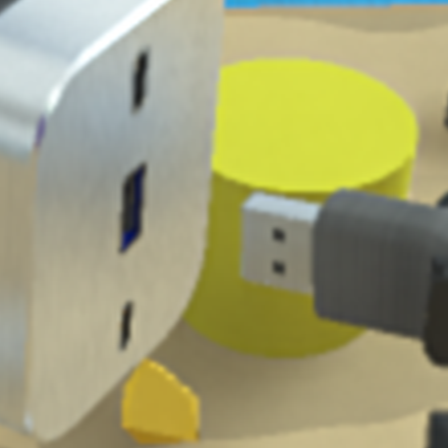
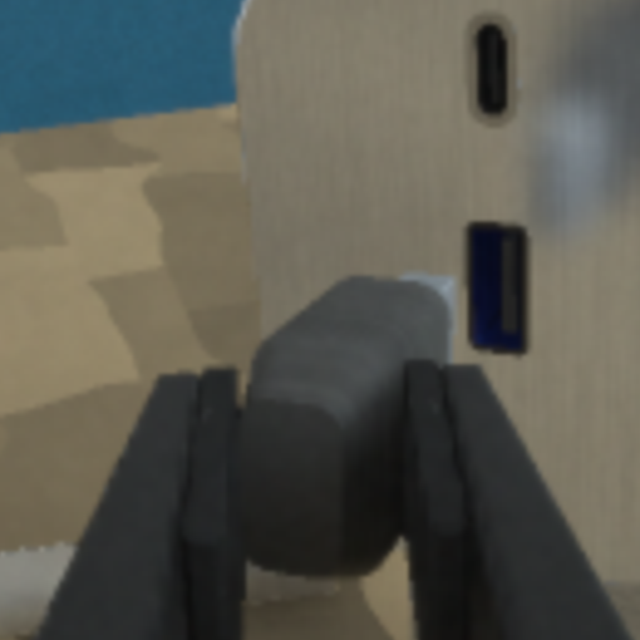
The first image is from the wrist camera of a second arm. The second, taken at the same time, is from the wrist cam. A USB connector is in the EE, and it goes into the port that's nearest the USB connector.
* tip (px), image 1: (248, 236)
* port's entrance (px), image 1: (132, 208)
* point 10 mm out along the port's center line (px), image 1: (191, 231)
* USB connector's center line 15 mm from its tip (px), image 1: (347, 256)
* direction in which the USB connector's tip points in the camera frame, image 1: [-0.85, -0.24, 0.47]
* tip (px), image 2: (429, 341)
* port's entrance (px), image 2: (497, 289)
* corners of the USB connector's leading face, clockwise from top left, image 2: (405, 271), (457, 276), (452, 409), (402, 403)
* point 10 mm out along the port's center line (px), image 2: (465, 330)
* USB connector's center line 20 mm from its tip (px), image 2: (356, 418)
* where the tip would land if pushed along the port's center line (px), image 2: (495, 259)
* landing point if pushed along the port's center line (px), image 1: (132, 191)
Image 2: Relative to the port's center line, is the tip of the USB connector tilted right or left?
left
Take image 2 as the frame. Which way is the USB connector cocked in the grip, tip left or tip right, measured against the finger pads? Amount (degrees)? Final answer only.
20 degrees right
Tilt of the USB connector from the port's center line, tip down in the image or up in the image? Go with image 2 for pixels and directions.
down
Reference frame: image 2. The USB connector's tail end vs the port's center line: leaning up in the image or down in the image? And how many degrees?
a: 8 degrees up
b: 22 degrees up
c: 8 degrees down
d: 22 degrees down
a
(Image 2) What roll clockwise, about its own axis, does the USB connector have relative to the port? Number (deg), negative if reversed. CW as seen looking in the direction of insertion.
2
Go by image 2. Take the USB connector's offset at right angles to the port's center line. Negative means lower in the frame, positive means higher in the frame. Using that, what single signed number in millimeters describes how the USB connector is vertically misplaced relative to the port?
+3.1 mm
